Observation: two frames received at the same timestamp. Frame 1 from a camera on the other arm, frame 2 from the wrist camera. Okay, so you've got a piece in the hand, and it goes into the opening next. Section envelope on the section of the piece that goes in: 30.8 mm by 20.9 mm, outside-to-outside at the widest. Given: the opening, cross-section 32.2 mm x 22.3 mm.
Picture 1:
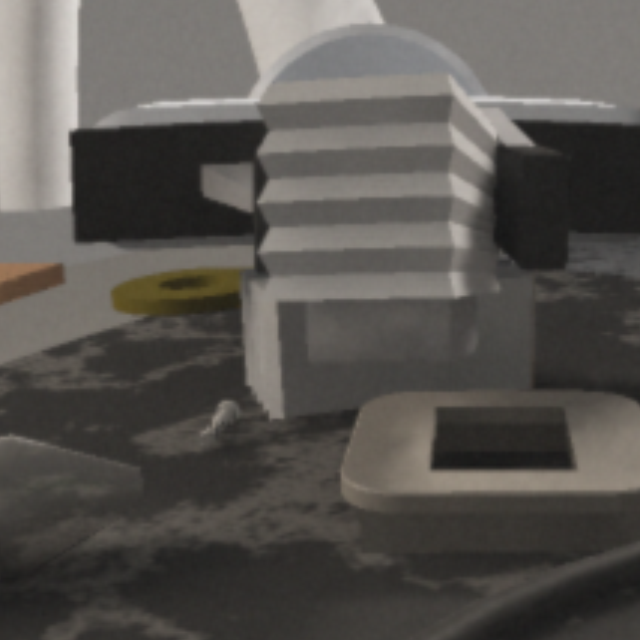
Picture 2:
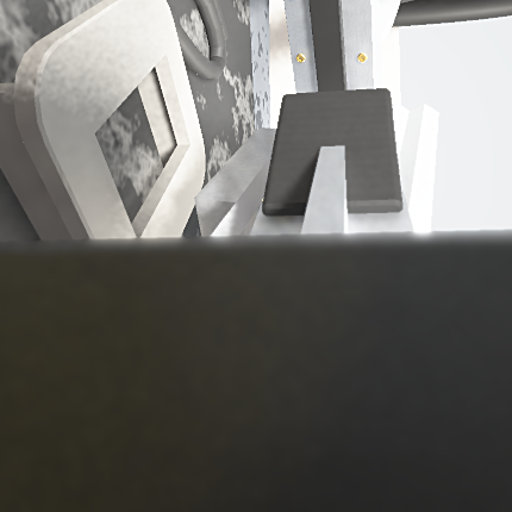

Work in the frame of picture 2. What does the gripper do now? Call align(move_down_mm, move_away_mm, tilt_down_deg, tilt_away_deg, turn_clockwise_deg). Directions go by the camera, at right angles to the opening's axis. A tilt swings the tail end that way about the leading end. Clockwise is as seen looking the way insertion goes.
align(-12.6, -10.0, -6, 8, -7)
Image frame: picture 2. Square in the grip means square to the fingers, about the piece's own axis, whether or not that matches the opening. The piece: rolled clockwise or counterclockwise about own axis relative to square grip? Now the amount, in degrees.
Clockwise, 16 degrees
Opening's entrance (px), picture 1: (501, 435)
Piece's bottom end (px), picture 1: (398, 359)
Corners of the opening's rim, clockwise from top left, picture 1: (435, 406), (563, 406), (578, 470), (427, 471)
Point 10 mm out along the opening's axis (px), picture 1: (501, 375)
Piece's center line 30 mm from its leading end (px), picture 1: (396, 168)
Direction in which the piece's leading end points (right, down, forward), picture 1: [0.01, 0.97, 0.24]
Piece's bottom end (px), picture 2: (235, 201)
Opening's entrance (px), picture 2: (153, 140)
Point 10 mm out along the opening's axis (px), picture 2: (203, 138)
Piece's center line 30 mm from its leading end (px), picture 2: (377, 217)
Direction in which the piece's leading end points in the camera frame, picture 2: [-0.97, -0.09, 0.24]
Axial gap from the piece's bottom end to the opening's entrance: 13.0 mm
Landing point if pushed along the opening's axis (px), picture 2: (175, 202)
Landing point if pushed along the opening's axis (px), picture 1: (401, 438)
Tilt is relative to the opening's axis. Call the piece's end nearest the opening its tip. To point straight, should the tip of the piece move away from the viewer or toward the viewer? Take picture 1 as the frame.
away
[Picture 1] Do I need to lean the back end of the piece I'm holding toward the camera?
Yes.
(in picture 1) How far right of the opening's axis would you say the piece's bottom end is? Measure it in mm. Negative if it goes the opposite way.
-16.1
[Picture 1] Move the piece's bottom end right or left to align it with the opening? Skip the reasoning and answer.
Right
